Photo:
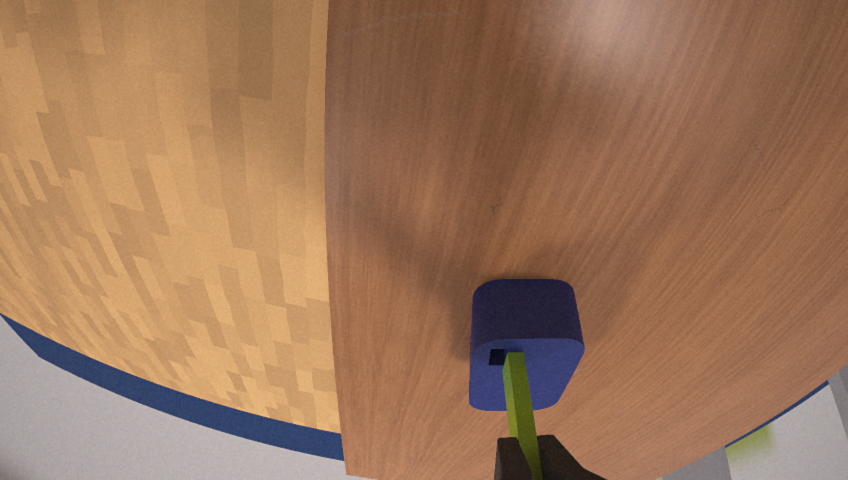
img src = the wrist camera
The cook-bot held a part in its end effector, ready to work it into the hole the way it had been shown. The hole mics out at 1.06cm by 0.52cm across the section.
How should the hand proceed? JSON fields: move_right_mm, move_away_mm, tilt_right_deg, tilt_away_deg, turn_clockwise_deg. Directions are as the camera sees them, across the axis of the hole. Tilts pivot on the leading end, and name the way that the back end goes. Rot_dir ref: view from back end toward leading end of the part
{"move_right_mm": -4.4, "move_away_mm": -1.4, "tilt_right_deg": -4, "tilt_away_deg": 5, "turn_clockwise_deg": -4}
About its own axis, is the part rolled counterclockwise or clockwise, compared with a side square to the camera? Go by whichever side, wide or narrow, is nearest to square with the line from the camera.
clockwise
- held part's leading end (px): (512, 360)
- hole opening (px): (497, 357)
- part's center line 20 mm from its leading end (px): (520, 419)
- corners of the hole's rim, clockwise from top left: (490, 348), (508, 348), (504, 365), (488, 365)
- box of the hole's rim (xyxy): [488, 348, 508, 365]
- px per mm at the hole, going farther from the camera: 1.6
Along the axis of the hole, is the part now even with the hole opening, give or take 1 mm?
yes
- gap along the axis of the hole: 0.7 mm
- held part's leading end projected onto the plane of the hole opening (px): (512, 358)
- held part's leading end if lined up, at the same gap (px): (498, 359)
